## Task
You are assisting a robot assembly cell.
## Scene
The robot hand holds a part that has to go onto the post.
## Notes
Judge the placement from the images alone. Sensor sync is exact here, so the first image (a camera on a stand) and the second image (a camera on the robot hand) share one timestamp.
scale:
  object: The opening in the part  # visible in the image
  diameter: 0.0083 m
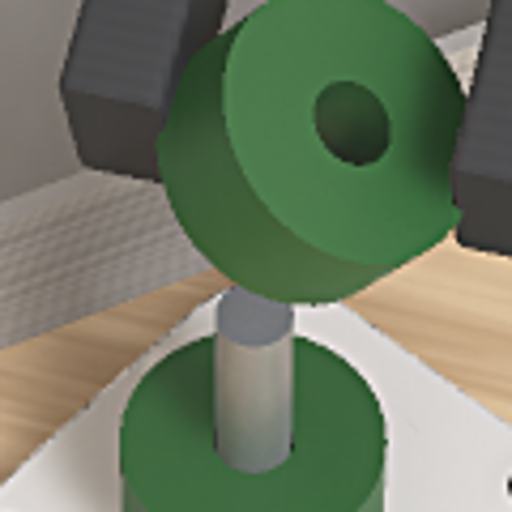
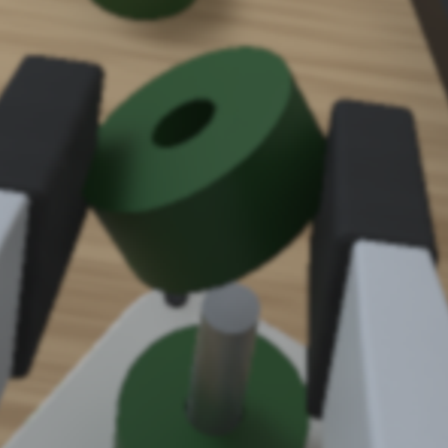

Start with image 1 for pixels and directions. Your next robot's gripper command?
Swing the part's top 30 deg left and 15 deg away from the camera, pivoting on its leading end. Shift the part 2.5 mm left and 1.6 mm towards the camera. Then guide it straight on.
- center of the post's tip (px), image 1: (254, 314)
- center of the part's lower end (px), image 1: (282, 169)
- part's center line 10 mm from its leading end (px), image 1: (337, 132)
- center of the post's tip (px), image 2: (231, 307)
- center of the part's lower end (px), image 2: (231, 203)
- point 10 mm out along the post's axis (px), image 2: (239, 255)
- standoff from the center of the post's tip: 21.4 mm
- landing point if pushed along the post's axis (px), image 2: (213, 319)
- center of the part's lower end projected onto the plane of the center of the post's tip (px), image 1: (279, 302)
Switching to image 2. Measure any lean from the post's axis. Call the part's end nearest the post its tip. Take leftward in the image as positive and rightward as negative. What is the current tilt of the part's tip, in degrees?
-33°
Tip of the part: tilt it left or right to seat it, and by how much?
Left by 33°
